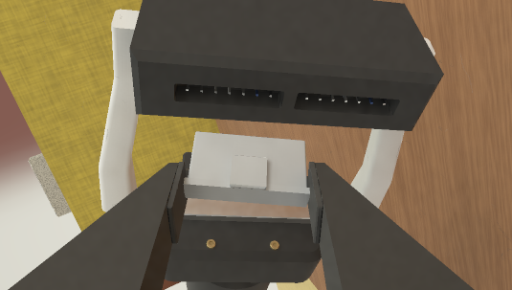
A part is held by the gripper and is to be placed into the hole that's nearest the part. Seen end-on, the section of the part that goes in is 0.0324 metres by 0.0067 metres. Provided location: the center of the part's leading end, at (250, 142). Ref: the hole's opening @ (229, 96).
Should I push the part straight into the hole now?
Not yet. Swing the part's rear end 5 degrees to the right and 5 degrees toward the viewer, pivoting on its leading end. Turn it 3 degrees clockwise, as seen from its rear end. Move the part 5.7 mm to the left and 9.0 mm toward the viewer. Then slide it straight in.

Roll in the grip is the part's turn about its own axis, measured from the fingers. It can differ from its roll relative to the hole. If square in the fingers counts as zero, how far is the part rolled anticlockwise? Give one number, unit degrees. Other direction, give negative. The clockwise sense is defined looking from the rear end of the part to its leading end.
-5

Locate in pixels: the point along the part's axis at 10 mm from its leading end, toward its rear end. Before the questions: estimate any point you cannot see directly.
(248, 170)

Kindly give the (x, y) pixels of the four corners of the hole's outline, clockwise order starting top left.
(174, 83), (285, 91), (281, 108), (174, 101)

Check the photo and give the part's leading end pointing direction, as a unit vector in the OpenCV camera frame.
[0.04, -0.78, 0.62]

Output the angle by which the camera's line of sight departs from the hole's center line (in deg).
41 degrees

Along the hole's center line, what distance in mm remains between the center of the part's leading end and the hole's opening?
10.6 mm

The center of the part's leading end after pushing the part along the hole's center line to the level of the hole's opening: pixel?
(248, 117)
